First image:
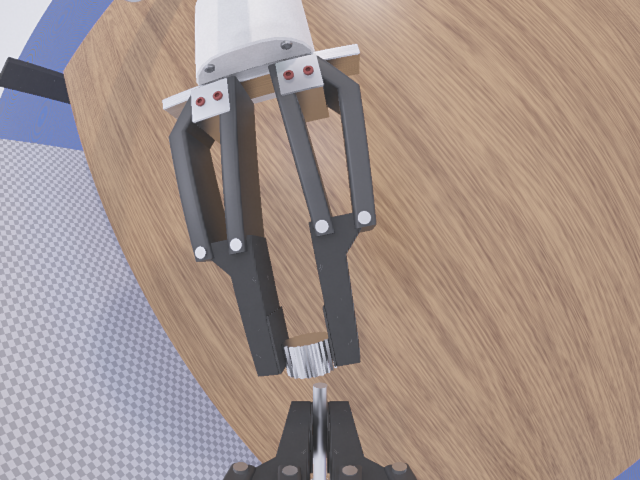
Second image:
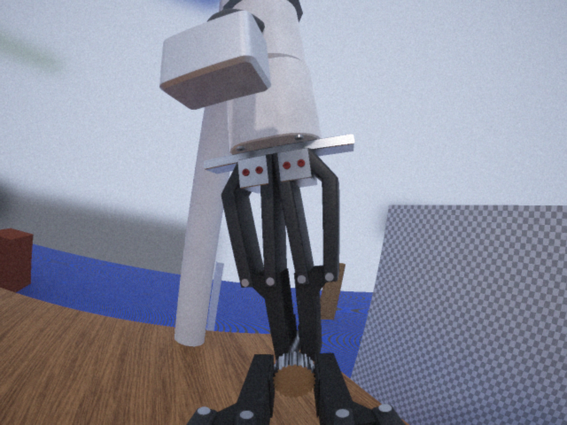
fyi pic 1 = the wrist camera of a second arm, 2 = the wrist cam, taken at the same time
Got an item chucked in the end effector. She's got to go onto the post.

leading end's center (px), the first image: [312, 368]
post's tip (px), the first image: [320, 385]
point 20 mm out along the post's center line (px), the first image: [320, 339]
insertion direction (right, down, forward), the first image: [0.00, 1.00, -0.05]
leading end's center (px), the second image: [294, 368]
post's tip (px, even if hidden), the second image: [290, 358]
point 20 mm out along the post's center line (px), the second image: [281, 378]
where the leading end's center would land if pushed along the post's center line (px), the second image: [296, 362]
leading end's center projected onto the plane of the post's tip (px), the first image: [312, 383]
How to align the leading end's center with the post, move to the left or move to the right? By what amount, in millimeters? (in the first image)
3.0 mm right
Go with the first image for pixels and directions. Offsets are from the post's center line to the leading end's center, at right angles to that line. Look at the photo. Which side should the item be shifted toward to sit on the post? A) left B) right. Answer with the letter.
B
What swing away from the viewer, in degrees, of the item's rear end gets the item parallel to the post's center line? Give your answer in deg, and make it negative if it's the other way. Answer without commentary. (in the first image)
-1
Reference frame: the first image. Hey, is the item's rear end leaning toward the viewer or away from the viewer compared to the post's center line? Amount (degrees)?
1° away
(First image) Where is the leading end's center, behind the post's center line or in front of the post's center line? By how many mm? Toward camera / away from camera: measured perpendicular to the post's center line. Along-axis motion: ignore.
2.4 mm behind
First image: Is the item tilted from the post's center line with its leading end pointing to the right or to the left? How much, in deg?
12° right
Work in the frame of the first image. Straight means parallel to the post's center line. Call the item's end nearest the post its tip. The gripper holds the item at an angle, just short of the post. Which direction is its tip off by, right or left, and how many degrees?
Right, 12 degrees
